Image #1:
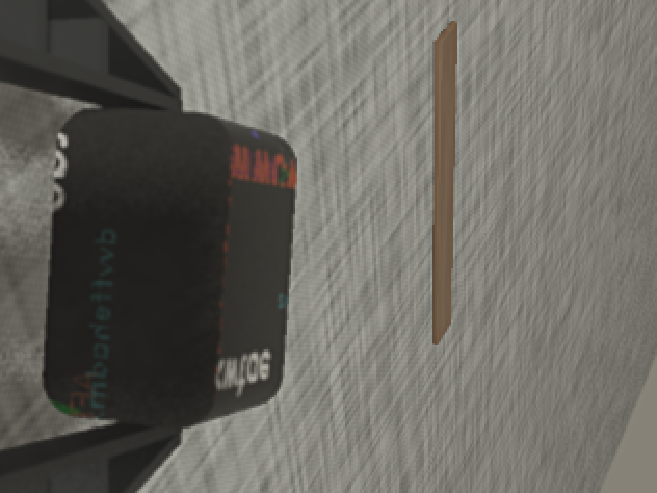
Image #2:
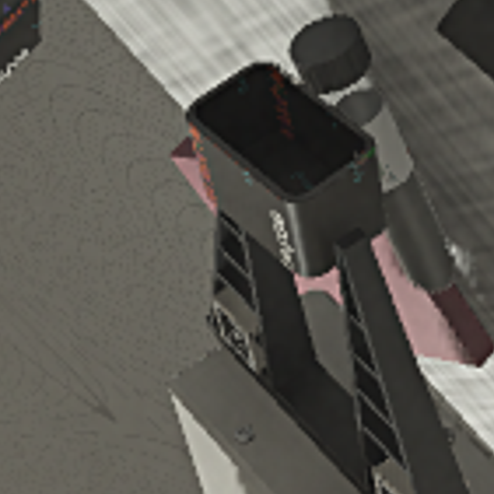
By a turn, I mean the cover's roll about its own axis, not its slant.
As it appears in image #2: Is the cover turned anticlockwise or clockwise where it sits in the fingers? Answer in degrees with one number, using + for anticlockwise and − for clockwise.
+4.2
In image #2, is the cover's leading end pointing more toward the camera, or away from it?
toward
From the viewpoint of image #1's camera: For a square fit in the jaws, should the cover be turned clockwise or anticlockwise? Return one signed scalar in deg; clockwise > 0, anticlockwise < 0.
-4.2
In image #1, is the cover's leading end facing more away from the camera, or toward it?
away
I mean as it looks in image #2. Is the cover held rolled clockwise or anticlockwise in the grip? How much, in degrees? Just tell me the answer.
anticlockwise, 4.2 degrees
